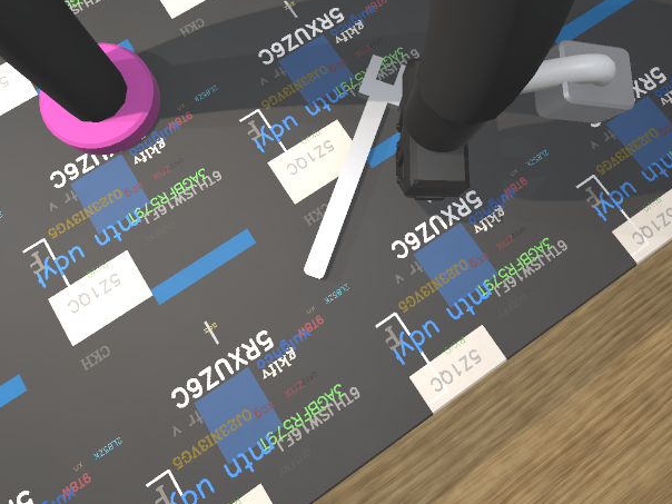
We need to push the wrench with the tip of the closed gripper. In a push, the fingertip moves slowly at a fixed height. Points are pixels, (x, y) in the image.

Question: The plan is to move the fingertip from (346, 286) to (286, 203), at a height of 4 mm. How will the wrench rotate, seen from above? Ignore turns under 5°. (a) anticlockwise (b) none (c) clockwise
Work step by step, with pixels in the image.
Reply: In the image, it goes mostly up.
The center of mass is at (357, 155).
The push's line passes left of the center of mass.
Pushing up, left of the center of mass, turns it clockwise.
Answer: c
